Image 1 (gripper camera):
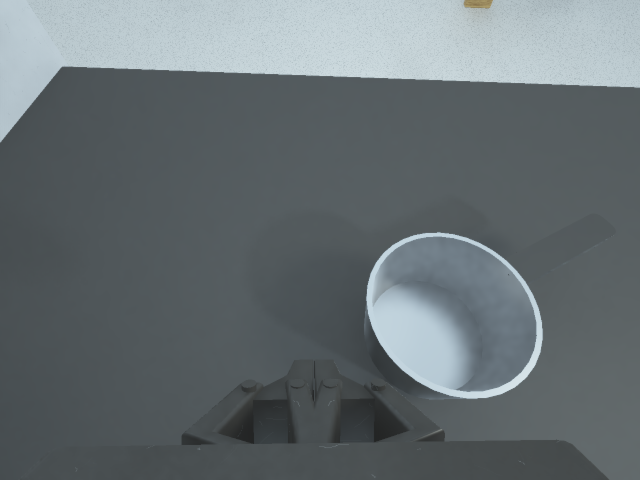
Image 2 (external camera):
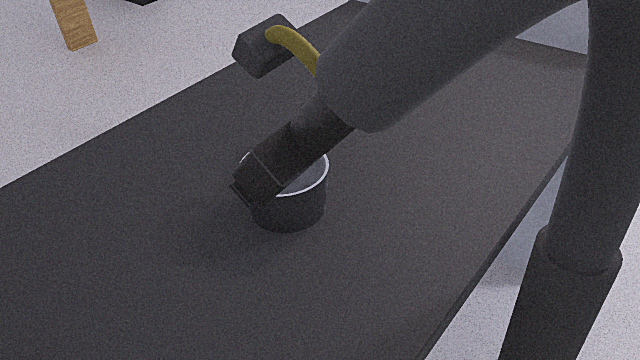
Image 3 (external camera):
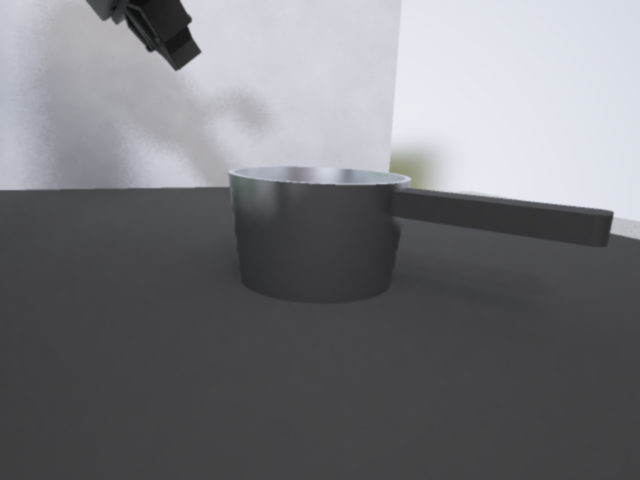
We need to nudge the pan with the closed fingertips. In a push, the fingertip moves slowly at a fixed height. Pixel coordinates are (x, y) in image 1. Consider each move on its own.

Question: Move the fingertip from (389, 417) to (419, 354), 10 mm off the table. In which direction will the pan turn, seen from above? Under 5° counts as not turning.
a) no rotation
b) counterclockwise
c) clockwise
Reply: a

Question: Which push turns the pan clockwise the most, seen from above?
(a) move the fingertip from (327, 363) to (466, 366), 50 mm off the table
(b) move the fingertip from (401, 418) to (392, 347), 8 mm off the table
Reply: (b)
